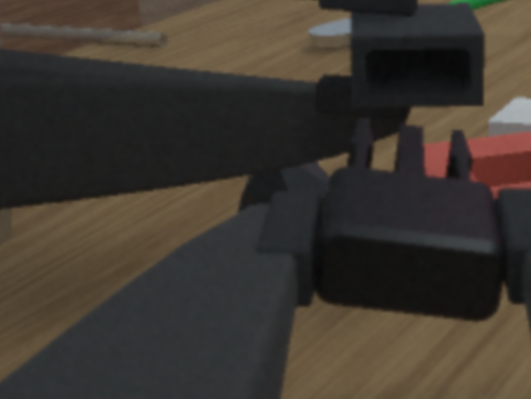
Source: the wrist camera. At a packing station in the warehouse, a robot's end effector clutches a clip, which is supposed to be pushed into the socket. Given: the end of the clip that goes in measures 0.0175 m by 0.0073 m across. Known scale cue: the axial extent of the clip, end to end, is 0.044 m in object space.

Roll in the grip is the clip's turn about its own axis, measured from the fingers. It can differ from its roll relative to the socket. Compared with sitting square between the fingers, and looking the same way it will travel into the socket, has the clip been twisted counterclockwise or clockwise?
clockwise
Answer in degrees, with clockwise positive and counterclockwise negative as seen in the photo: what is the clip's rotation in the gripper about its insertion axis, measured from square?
+8°
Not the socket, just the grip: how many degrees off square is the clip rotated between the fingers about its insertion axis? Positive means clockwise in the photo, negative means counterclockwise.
8°
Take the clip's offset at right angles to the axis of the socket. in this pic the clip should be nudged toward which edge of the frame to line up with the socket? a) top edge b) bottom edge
a
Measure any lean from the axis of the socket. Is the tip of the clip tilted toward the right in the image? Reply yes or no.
yes
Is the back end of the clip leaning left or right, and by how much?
Left, 2°
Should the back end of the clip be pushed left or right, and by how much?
Right, 2°
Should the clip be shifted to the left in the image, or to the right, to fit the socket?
It should be shifted to the right.
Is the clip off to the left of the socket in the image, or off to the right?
It's off to the left.
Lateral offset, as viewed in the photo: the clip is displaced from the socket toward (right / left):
Left
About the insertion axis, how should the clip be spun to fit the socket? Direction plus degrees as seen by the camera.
CCW 8°
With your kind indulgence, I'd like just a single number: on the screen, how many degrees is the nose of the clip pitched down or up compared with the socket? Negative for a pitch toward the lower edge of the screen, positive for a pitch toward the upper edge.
+2°
